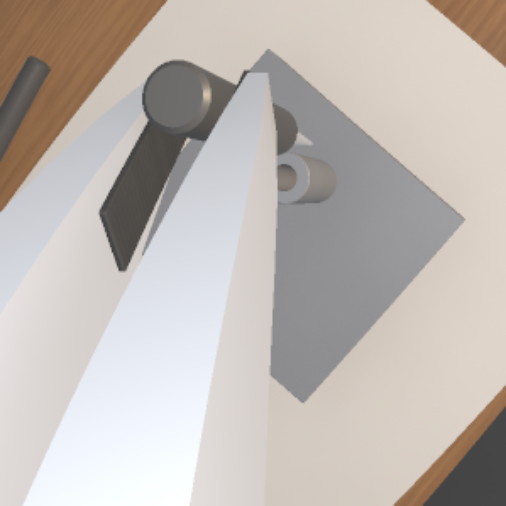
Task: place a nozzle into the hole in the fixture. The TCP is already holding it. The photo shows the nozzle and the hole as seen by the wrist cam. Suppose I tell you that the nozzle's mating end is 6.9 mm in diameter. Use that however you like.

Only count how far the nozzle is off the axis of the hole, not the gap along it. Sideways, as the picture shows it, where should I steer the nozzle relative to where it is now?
Further left
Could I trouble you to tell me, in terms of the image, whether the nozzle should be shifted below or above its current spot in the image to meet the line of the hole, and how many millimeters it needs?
Below, 10.3 mm
